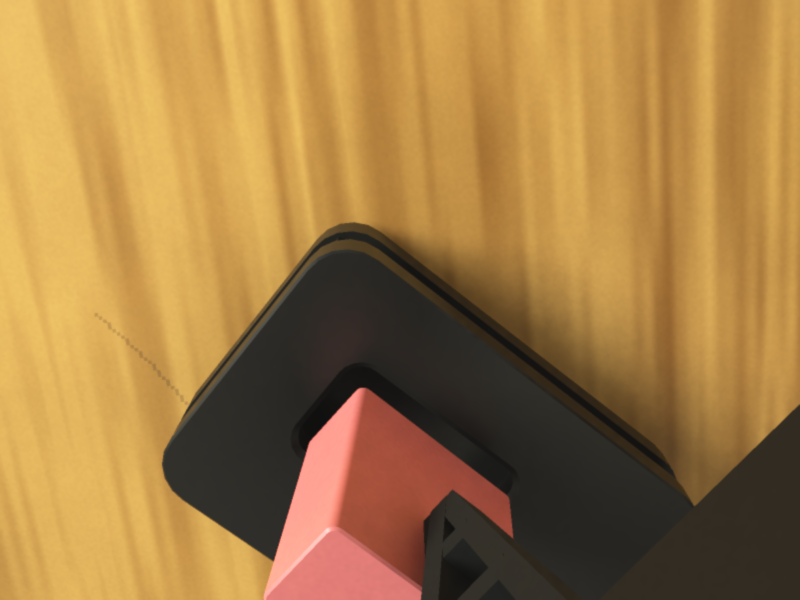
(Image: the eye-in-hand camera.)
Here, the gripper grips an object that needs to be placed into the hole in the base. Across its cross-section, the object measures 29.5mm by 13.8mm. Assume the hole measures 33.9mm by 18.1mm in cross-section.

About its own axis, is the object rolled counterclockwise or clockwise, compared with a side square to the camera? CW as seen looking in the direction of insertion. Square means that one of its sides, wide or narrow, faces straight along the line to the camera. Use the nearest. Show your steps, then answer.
Across its leading end, its midline runs from (333, 415) to (483, 528)
Square to the camera, that would run from (313, 463) to (506, 481)
So it's rolled about 35° clockwise
Answer: clockwise
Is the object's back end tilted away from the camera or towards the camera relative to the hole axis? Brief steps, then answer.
Leading end at (409, 472)
20 mm back along its center line: (403, 550)
If it were straight, that would be at (411, 543)
The difference has a component of 7.3 px away from the camera
At about 6.7 px/mm, that's 7.3 / 6.7 = 1.1 mm
Its back end leans asin(1.1 / 20) = 3° that way, so its leading end points towards the camera
Answer: away
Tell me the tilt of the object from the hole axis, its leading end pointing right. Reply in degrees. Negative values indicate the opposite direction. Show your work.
Leading end at (409, 472)
20 mm back along its center line: (403, 550)
If it were straight, that would be at (411, 543)
The difference has a component of 8.3 px left
At about 7.6 px/mm, that's 8.3 / 7.6 = 1.1 mm
Its back end leans asin(1.1 / 20) = 3° that way, so its leading end points right
Answer: 3
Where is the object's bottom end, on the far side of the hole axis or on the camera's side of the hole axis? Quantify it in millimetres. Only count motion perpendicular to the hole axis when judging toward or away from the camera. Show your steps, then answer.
Leading end at (409, 472), hole at (406, 462)
Gap along the axis ≈ 8.9 mm
Pushed straight in, it lands at (409, 446)
Its miss has a component of 16.0 px towards the camera
Scale that way ≈ 5.64 px/mm
Offset = 16.0 / 5.64 = 2.8 mm
Answer: camera's side, 2.8 mm
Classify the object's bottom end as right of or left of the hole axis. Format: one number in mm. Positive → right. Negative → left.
0.5
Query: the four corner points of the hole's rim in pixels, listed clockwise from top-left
(357, 360), (522, 482), (451, 558), (288, 443)
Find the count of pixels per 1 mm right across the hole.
6.2
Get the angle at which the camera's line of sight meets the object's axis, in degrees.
30 degrees
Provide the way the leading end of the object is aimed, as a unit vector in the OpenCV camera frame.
[0.05, -0.34, 0.94]
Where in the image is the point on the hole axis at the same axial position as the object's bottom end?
(406, 489)
